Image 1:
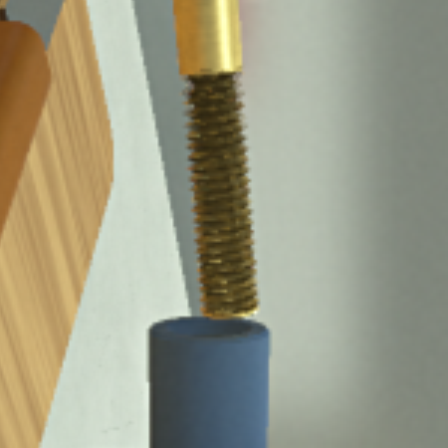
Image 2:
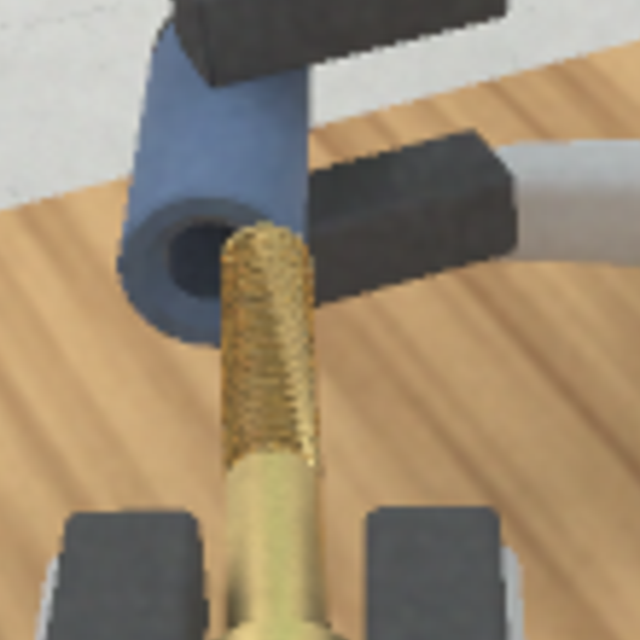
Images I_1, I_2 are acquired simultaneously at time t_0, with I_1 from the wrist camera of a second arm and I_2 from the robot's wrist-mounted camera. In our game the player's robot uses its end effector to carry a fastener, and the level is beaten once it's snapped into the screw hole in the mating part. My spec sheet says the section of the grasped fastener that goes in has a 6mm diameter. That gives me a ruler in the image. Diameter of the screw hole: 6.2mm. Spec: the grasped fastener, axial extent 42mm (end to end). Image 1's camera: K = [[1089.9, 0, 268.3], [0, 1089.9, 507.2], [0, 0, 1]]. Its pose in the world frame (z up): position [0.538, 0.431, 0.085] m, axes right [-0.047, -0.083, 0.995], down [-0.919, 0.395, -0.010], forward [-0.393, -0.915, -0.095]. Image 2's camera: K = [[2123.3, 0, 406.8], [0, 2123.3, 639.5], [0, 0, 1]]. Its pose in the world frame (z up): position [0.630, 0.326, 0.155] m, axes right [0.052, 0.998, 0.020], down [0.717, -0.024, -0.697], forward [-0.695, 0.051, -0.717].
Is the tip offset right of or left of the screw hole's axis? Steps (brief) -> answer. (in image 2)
Tip at [265, 259], screw hole at [210, 273]
Gap along the axis ≈ 2.4 mm
Pushed straight in, it lands at [266, 240]
Its miss has a component of 53.2 px right
Scale that way ≈ 14.88 px/mm
Offset = 53.2 / 14.88 = 3.6 mm
=> Right

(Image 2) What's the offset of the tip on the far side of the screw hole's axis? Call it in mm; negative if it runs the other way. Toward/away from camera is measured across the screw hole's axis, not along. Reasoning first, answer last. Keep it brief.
Image 2: tip at [265, 259], screw hole at [210, 273]
Image 1: tip at [230, 312], screw hole at [209, 327]
Let g be the gap along the axis, d the offset away from image 2's camera, and s the offset to the right in image 2
s ≈ 3.6 mm
In image 2 it looks -1.4 mm out along the axis: 0.54 g + 0.84 d - 0.02 s = -1.4
In image 1 it looks 1.5 mm out along the axis: 0.98 g + 0.05 d - 0.2 s = 1.5
Solving: g = 2.4 mm, d = -3.1 mm
=> -3.1

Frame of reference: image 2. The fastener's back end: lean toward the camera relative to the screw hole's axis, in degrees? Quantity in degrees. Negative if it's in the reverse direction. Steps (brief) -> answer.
Tip at [265, 259]
30 mm back along its center line: [276, 579]
If it were straight, that would be at [245, 548]
The difference has a component of 30.0 px away from the camera
At about 13.6 px/mm, that's 30.0 / 13.6 = 2.2 mm
Its back end leans asin(2.2 / 30) = 4° that way, so its tip points toward the camera
=> -4
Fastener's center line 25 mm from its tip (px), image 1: [208, 38]
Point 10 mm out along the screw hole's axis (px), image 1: [209, 228]
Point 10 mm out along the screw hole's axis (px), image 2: [201, 357]
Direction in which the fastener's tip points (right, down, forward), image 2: [-0.07, -0.73, 0.68]
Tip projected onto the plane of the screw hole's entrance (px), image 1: [230, 335]
